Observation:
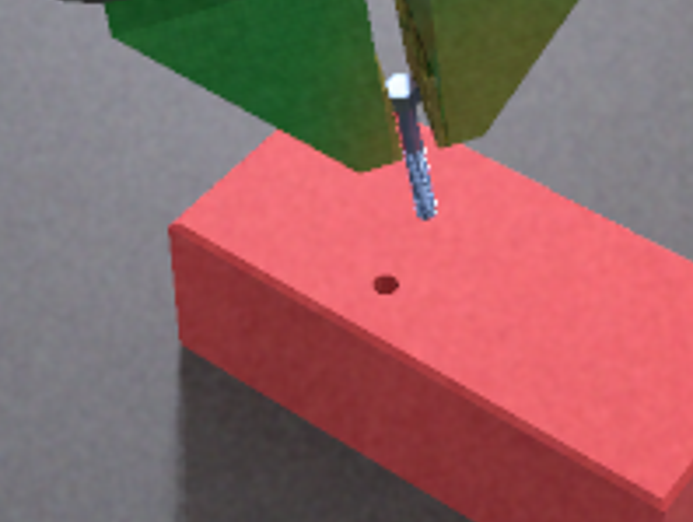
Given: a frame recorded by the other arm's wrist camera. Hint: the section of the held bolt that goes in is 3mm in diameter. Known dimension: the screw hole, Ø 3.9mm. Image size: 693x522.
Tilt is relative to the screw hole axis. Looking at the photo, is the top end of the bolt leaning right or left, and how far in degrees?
Left, 8°

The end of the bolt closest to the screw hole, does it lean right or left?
It leans right.

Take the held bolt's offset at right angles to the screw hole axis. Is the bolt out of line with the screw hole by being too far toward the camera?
Yes

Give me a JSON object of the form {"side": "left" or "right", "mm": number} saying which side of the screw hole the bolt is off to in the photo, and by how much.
{"side": "right", "mm": 6.1}

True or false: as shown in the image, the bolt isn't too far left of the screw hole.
True
